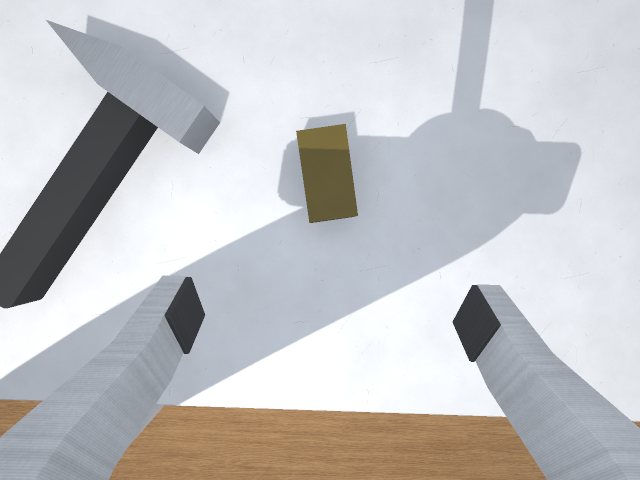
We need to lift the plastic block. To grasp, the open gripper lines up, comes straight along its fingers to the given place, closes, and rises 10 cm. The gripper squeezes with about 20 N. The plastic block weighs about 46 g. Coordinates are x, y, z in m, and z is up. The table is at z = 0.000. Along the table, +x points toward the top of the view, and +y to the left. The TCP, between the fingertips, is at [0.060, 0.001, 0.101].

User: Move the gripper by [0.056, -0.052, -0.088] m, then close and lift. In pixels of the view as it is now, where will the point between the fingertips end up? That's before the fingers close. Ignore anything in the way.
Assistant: [396, 192]

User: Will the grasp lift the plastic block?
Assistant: No

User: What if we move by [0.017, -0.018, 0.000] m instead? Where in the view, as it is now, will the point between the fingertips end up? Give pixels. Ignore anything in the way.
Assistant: [374, 258]

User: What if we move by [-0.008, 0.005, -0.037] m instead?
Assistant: [317, 296]

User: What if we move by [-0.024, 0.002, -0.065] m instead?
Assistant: [323, 309]

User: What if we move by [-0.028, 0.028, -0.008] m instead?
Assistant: [267, 357]

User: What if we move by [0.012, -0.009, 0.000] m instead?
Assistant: [351, 271]

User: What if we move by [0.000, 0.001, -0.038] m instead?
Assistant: [324, 281]

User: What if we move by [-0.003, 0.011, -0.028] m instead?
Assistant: [307, 290]

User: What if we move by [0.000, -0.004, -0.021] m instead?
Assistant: [336, 289]
